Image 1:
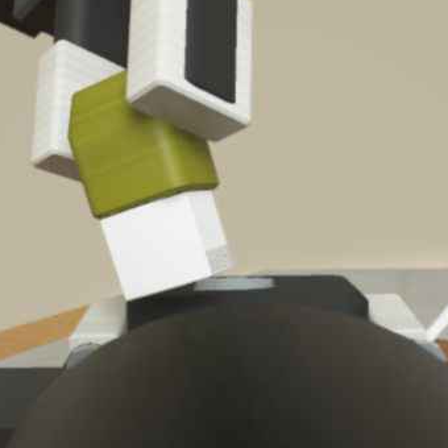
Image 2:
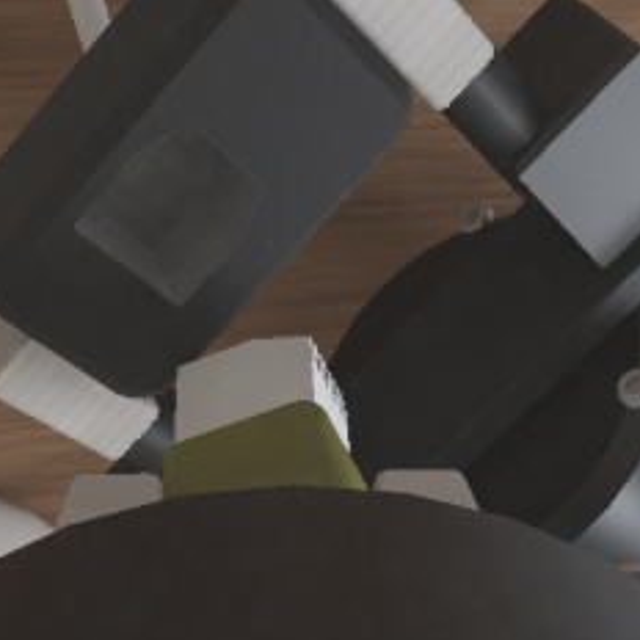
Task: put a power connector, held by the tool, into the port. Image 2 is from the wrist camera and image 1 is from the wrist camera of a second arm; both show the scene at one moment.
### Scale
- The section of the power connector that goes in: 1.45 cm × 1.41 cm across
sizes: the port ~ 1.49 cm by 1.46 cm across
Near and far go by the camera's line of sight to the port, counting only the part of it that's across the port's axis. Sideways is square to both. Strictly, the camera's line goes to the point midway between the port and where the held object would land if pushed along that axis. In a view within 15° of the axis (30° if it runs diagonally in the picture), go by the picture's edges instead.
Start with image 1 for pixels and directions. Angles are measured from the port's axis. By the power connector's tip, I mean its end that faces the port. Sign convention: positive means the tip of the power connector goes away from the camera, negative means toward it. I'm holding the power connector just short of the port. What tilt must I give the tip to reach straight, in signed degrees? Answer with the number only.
7
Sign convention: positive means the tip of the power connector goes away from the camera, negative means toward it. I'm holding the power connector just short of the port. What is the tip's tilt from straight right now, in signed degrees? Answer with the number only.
-7
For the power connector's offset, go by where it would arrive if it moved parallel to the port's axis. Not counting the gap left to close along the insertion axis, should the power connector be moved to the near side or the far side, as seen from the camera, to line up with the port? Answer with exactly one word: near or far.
far
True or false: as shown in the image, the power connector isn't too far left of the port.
False
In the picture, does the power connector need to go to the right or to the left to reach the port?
It needs to go to the right.
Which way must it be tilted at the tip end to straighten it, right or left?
left
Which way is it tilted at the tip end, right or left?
right
